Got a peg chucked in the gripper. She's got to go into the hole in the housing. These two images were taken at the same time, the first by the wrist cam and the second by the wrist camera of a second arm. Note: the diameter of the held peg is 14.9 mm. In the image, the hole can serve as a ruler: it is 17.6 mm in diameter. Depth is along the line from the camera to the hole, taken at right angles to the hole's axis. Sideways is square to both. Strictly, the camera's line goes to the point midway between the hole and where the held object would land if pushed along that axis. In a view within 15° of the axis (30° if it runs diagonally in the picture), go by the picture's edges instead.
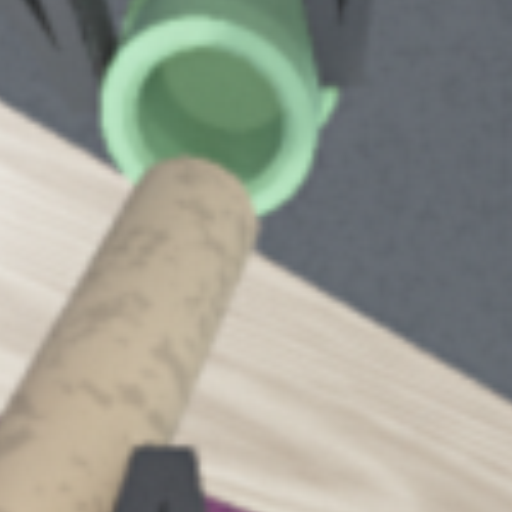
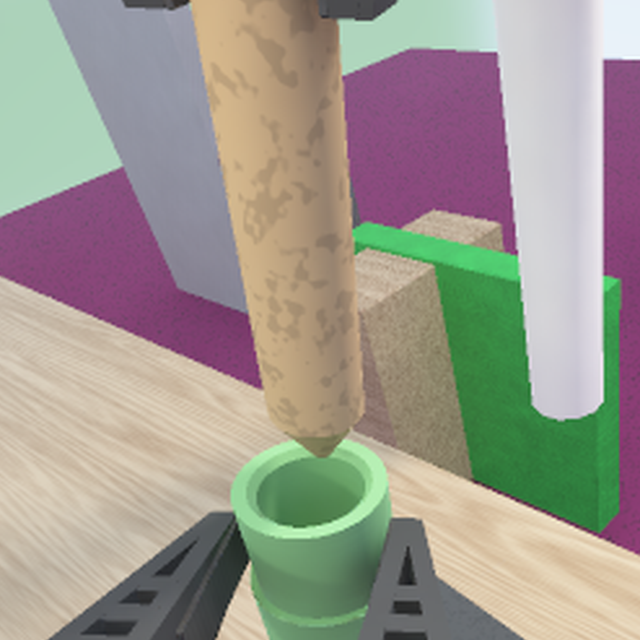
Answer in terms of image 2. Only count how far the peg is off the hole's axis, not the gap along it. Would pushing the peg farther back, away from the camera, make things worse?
Yes
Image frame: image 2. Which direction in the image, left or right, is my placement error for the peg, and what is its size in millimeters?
Right, 3.0 mm
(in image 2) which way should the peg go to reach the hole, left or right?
left
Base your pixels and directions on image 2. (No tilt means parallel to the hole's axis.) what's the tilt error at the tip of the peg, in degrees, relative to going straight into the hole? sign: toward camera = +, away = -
-2°
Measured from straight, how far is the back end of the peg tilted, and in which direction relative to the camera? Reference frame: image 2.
2°, toward the camera
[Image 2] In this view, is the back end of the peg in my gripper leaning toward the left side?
No
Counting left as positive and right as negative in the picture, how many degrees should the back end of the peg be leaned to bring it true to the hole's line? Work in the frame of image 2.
4°
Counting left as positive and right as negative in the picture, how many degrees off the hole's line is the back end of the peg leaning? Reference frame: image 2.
-4°
